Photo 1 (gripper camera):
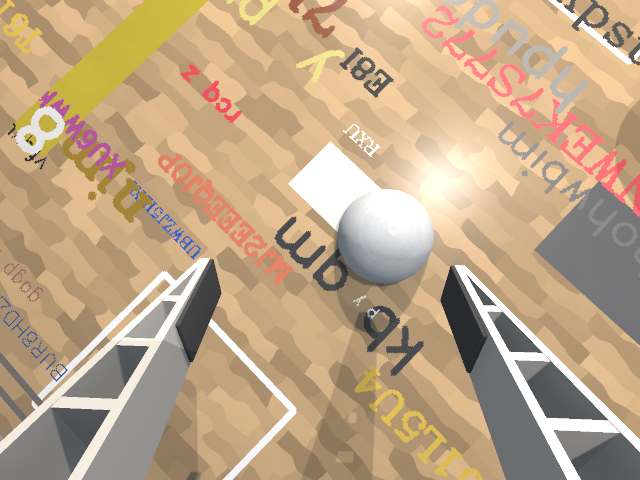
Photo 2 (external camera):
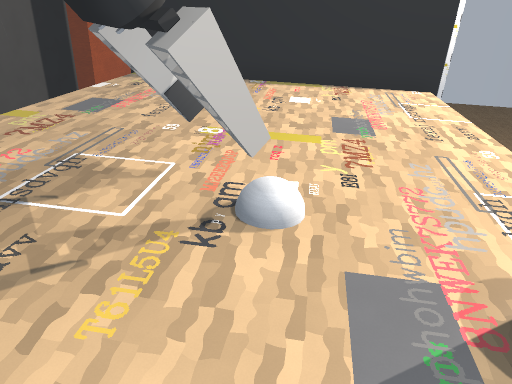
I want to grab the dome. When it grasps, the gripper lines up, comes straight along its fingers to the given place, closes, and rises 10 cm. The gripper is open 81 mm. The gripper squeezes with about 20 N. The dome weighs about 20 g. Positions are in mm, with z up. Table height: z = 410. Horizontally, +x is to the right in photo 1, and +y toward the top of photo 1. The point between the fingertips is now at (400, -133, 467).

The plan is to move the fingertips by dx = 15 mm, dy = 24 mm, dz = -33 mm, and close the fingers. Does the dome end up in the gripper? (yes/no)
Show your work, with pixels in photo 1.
Open fingertips: (275, 223) and (450, 227)
Their height above the table: 23 mm
Way in: clear.
The fingers overlap it by 7 mm from their tips.
They meet a corner or a slope.
That's too steep for friction to hold.
Answer: no

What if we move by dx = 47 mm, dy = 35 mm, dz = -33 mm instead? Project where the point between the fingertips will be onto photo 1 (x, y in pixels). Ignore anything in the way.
(431, 201)

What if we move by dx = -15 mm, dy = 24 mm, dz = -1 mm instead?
(288, 213)
